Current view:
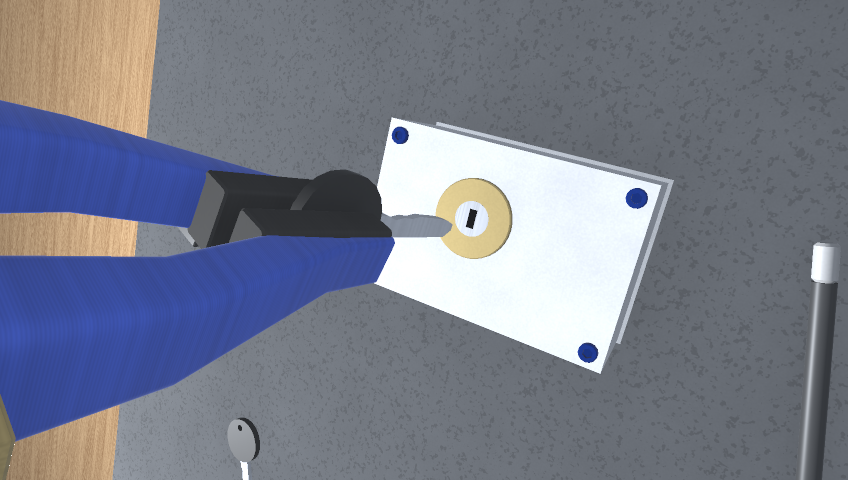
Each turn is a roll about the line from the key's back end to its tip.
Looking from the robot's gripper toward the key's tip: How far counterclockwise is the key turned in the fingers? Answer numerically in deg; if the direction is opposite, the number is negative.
11

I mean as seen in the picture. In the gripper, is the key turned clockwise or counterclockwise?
Counterclockwise
